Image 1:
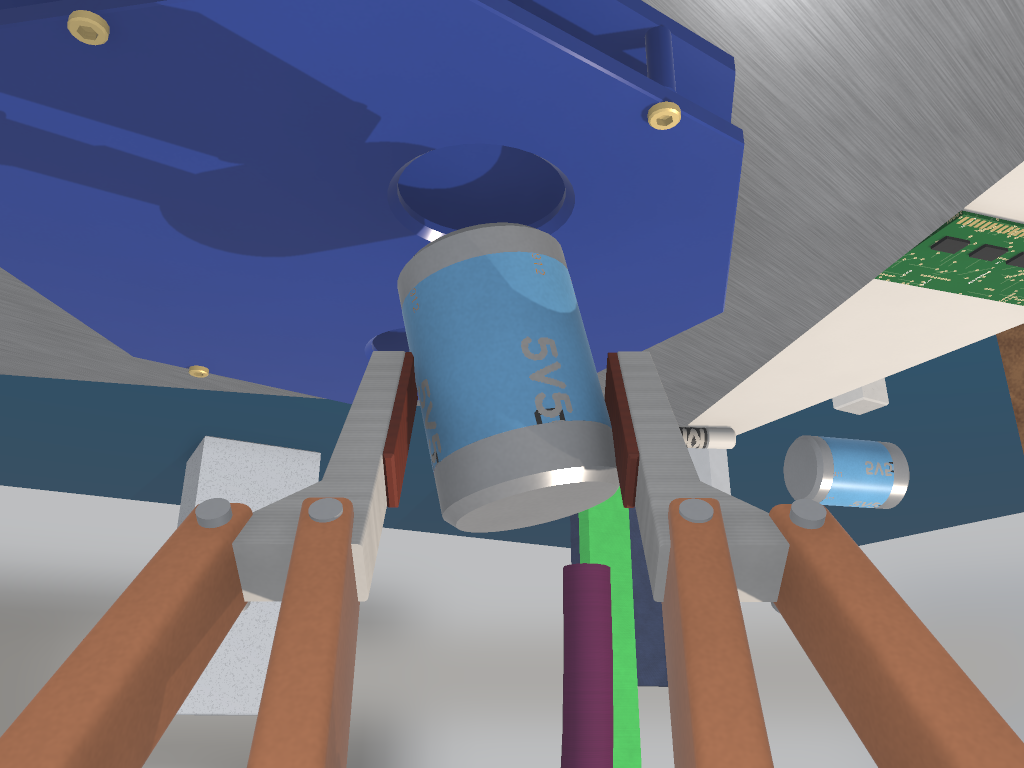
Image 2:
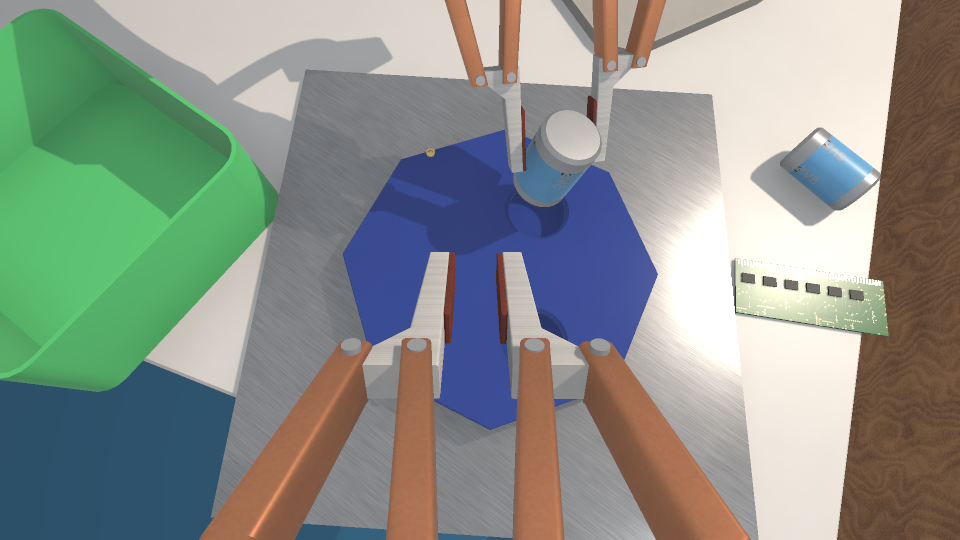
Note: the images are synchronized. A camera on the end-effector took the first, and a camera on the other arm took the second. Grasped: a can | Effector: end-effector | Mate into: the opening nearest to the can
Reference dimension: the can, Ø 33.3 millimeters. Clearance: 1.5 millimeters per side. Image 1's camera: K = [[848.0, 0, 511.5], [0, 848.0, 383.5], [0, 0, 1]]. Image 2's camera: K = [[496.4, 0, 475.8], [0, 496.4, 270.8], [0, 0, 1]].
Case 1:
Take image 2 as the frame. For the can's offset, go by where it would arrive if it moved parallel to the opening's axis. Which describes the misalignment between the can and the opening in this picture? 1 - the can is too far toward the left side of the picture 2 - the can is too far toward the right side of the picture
1
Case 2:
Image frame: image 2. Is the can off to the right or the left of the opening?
It's off to the left.
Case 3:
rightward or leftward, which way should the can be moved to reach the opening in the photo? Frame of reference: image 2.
rightward
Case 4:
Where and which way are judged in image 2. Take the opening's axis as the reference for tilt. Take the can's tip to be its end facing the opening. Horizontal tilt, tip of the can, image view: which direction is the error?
Left
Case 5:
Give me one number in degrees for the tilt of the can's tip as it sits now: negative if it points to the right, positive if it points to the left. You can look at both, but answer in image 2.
+12°
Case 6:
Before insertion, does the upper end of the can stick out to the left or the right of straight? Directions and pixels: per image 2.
right
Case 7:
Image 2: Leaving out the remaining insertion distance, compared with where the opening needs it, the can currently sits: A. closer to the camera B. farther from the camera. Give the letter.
B
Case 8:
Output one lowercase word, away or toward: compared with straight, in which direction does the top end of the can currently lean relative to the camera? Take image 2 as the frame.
away
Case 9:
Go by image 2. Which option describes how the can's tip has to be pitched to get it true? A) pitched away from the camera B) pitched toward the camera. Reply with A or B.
A
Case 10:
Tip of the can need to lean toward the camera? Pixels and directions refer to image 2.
No
